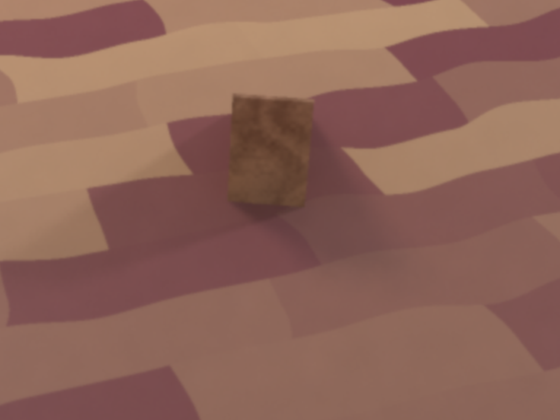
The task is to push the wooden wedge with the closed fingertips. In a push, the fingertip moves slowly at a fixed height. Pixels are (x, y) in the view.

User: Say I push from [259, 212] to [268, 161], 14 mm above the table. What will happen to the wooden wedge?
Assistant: It slides along with almost no turn.
